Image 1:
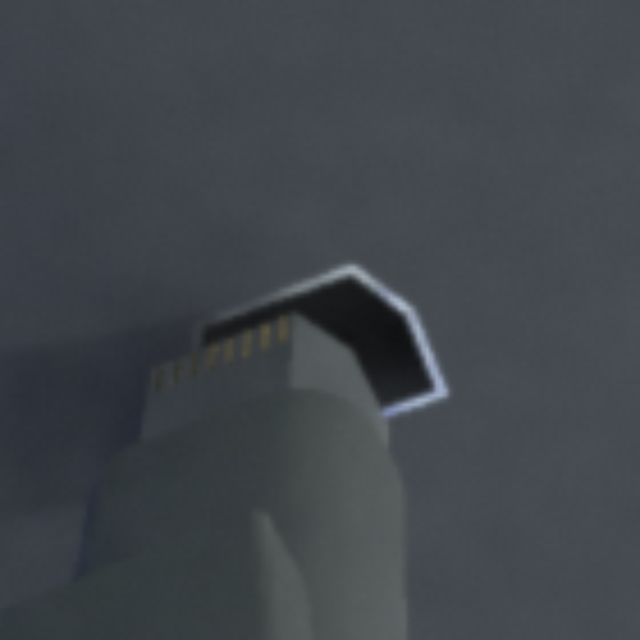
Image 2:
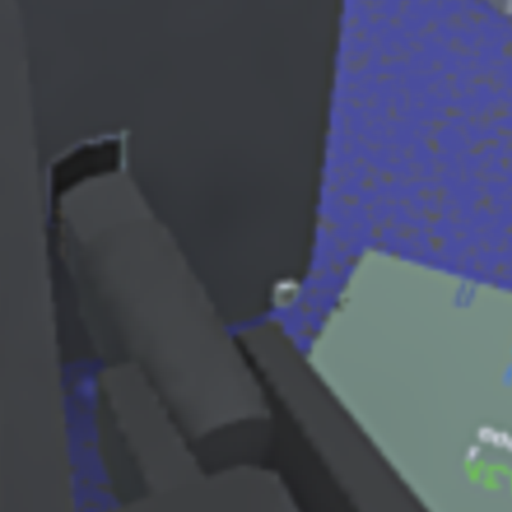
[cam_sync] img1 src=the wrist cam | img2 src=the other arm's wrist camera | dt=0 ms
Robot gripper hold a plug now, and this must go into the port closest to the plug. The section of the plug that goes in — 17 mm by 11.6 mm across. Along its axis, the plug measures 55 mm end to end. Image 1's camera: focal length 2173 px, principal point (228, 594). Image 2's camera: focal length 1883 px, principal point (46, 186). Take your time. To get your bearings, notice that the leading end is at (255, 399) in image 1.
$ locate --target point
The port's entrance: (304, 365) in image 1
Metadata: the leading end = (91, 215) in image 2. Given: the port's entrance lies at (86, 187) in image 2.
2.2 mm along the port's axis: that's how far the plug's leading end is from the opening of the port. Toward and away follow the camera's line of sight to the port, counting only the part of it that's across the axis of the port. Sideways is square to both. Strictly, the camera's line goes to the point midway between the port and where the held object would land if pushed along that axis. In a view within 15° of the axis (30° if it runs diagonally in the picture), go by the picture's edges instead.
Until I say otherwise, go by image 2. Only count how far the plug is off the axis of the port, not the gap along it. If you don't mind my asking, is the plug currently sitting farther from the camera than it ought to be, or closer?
farther
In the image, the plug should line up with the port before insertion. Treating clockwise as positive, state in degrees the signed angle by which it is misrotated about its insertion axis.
-3°
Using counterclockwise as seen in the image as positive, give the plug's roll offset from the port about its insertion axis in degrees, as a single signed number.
3
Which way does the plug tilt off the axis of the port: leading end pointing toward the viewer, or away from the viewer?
toward
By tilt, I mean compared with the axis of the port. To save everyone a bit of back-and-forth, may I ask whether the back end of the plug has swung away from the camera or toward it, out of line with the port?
Away
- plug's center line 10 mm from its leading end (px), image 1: (248, 471)
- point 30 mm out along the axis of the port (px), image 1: (318, 585)
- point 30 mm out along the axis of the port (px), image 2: (155, 305)
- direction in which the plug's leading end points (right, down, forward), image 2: [-0.34, -0.64, 0.69]
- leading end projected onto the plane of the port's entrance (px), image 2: (87, 207)
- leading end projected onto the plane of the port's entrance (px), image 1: (255, 385)
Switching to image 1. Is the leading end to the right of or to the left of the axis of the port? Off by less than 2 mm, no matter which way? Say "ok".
left
